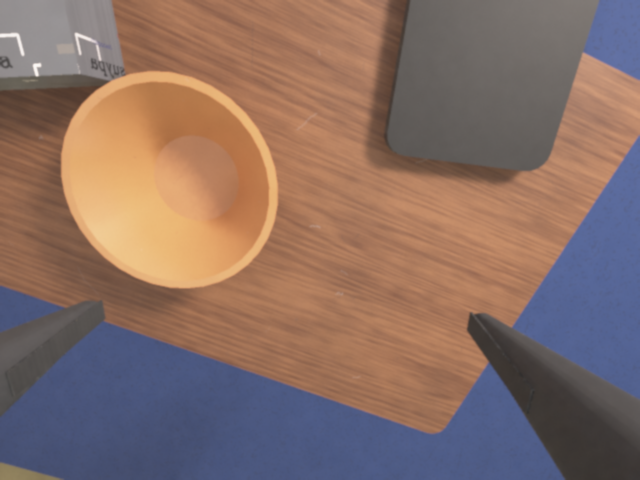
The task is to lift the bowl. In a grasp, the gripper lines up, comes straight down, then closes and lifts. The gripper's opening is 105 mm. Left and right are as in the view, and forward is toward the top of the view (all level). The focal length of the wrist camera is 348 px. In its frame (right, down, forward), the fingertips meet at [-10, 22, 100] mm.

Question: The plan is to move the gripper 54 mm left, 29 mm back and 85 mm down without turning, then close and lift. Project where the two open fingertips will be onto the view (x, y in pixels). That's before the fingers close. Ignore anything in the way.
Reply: [110, 280] and [301, 286]

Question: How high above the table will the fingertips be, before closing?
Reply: 4 mm

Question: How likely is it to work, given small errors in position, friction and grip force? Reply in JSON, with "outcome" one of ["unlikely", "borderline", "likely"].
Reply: {"outcome": "unlikely"}

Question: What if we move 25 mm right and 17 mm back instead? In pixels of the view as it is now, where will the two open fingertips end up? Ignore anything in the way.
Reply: [196, 360] and [543, 372]
